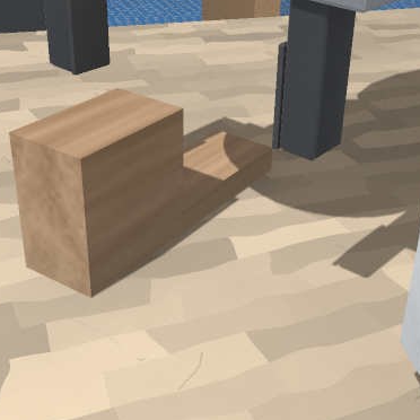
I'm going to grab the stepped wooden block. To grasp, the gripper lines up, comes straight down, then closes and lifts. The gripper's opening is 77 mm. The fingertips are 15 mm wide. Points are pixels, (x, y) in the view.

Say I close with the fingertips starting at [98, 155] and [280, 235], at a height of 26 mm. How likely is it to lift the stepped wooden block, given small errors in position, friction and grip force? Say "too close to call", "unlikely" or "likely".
too close to call
